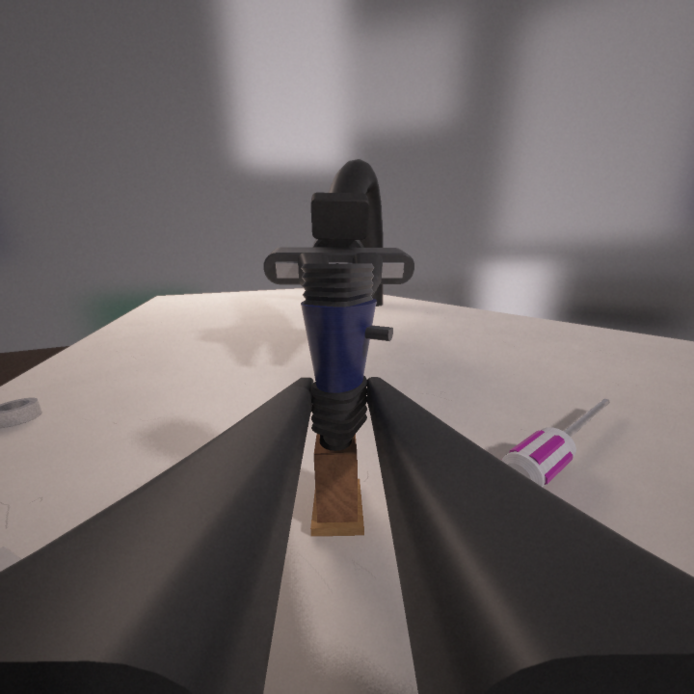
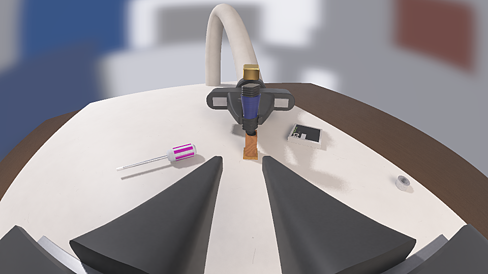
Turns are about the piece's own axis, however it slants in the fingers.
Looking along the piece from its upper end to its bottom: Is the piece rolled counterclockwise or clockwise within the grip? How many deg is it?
27.3° clockwise
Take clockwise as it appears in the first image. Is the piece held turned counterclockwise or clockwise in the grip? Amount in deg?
27.3° clockwise
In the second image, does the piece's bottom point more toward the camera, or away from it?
away
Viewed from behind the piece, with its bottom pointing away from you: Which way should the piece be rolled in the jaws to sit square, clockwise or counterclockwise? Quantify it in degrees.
27.3° counterclockwise
